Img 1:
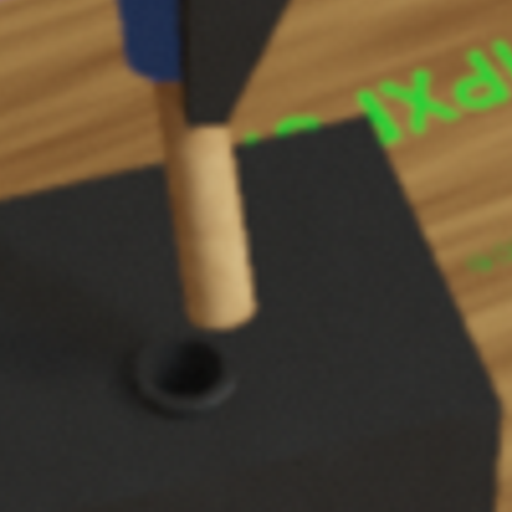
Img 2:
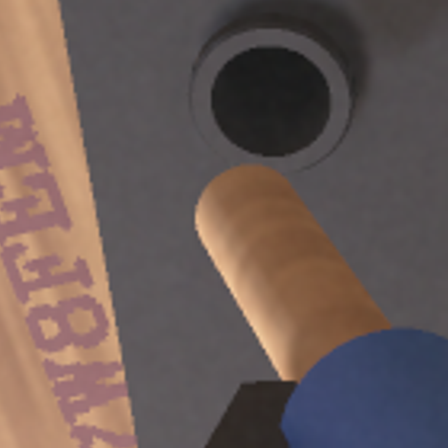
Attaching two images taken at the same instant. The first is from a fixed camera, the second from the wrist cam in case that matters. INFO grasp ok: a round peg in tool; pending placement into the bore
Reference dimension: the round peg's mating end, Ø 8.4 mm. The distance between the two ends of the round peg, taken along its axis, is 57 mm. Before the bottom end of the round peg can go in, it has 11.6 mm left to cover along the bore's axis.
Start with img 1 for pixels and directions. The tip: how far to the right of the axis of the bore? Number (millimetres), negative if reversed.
4.8

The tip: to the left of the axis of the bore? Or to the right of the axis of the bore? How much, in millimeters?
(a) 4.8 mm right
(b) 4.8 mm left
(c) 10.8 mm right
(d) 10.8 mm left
a

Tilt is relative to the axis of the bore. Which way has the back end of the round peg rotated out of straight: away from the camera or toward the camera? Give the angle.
Away from the camera, 18°

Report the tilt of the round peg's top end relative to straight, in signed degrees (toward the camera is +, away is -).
-18°

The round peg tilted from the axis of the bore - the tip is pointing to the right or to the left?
right

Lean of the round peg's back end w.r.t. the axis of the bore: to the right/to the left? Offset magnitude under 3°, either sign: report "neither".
left

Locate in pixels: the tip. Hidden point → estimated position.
(220, 310)

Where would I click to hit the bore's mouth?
(185, 368)

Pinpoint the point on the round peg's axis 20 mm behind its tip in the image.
(200, 175)

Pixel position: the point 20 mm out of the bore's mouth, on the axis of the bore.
(182, 265)

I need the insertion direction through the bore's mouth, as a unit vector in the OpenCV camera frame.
[0.01, 0.59, 0.81]

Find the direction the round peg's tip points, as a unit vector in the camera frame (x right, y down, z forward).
[0.12, 0.80, 0.59]

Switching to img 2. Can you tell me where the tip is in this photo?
(246, 213)

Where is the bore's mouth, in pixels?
(271, 102)

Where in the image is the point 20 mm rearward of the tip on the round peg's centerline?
(314, 317)

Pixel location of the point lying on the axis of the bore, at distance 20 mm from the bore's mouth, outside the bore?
(253, 207)

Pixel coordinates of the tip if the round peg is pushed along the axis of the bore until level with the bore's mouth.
(257, 152)

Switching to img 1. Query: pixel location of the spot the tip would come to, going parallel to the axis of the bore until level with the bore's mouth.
(221, 369)
